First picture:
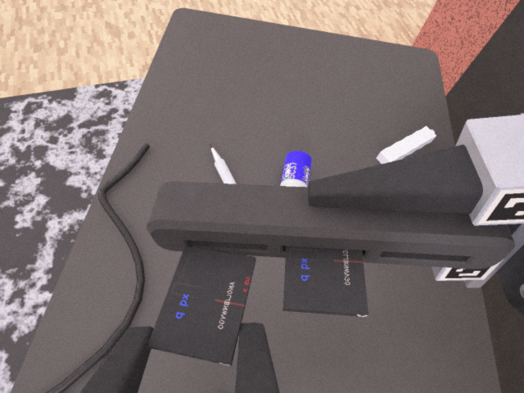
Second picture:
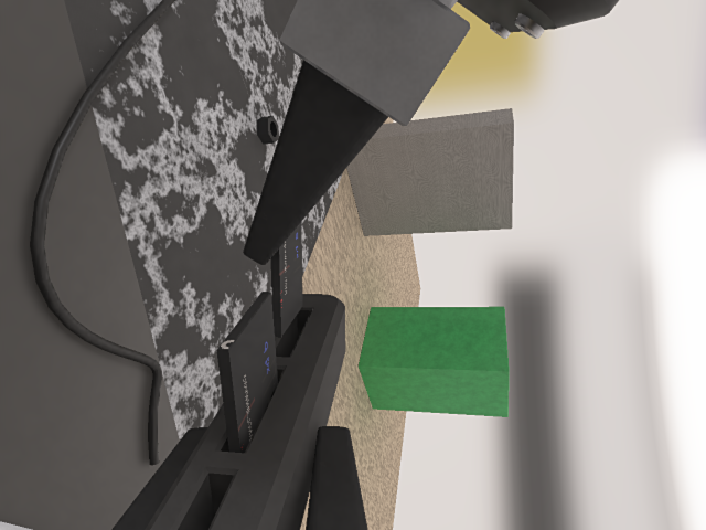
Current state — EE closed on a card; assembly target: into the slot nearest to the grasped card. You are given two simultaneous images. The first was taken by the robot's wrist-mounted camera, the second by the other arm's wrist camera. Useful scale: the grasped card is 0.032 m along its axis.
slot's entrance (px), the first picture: (226, 246)
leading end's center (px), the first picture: (220, 252)
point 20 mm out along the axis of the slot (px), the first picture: (216, 307)
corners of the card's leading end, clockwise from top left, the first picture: (185, 245), (255, 256), (256, 259), (186, 248)
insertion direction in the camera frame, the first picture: [0.08, -0.81, 0.58]
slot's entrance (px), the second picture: (293, 329)
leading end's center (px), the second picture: (289, 320)
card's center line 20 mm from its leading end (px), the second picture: (287, 247)
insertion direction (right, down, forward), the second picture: [0.01, 0.94, 0.34]
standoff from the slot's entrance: 1.5 mm
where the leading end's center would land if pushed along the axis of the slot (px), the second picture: (289, 325)
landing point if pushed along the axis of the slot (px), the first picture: (221, 248)
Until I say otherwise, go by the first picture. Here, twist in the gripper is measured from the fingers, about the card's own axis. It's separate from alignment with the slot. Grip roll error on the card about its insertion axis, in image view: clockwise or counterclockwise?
counterclockwise
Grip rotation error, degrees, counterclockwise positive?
+2°
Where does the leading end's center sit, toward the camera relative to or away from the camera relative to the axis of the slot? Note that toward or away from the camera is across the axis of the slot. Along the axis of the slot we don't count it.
away
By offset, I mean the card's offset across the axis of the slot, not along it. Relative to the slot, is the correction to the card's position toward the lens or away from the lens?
Toward the lens
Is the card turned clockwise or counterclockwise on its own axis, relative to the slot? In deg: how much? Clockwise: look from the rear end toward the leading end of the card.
0°
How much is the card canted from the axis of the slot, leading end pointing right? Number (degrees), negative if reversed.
7
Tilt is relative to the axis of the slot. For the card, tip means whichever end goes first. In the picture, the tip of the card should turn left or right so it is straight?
left
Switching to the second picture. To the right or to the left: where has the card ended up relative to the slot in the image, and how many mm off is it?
To the left, 0.8 mm
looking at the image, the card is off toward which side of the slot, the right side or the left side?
the left side
